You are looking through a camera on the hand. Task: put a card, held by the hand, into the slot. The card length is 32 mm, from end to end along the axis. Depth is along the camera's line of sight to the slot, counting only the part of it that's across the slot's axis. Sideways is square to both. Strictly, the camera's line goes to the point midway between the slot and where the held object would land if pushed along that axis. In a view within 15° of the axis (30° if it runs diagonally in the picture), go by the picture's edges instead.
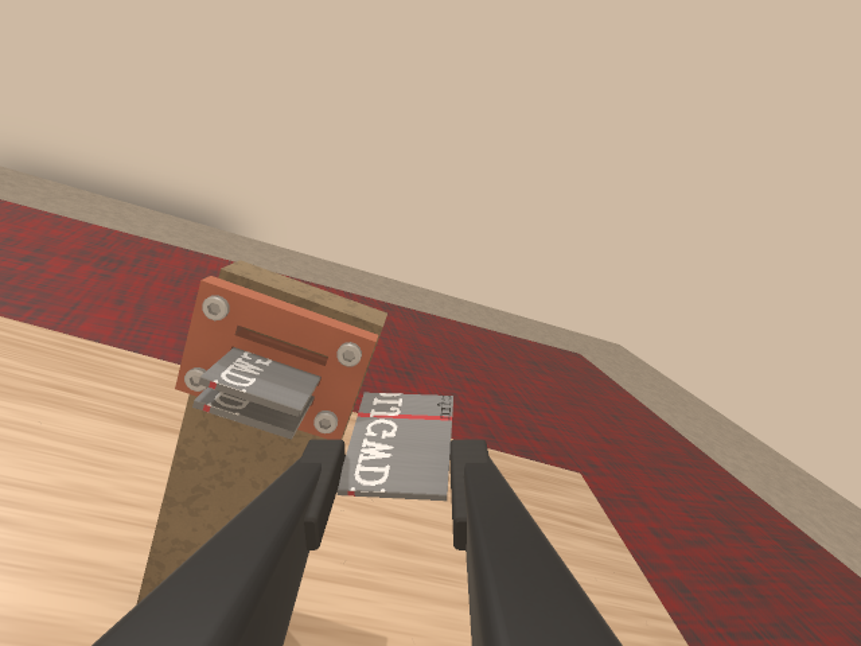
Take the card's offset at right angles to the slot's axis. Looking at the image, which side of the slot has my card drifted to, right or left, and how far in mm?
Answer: Right, 36.1 mm
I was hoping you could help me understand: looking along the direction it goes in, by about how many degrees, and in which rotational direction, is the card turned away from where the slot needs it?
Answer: 21° counterclockwise
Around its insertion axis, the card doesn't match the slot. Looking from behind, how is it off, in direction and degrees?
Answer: Counter-clockwise by 21°
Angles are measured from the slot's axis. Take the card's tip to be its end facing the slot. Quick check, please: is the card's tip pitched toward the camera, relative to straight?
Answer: Yes
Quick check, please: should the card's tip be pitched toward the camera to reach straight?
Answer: No
